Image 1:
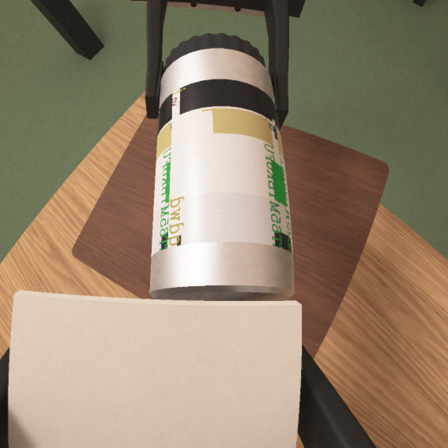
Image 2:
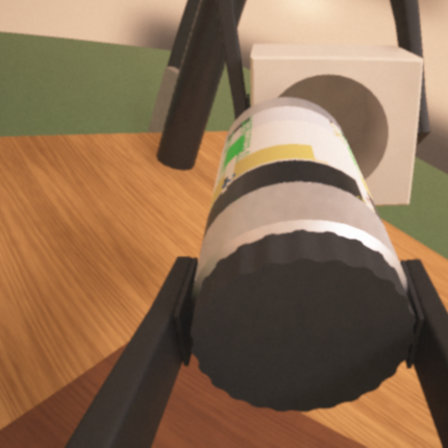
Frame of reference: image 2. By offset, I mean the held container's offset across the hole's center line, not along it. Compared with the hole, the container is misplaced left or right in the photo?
Left
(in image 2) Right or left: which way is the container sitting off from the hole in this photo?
left
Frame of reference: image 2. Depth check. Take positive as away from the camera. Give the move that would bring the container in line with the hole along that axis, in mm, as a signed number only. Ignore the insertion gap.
-3
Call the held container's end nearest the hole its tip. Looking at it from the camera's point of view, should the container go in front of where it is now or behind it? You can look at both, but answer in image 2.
front
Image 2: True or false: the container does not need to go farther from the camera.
True
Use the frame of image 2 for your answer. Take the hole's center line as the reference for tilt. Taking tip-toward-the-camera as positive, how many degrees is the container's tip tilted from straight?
2.1 degrees
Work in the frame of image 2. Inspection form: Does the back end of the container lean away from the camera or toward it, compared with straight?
The back end leans 2.1° away from the camera.
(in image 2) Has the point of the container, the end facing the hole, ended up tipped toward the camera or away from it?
Toward the camera
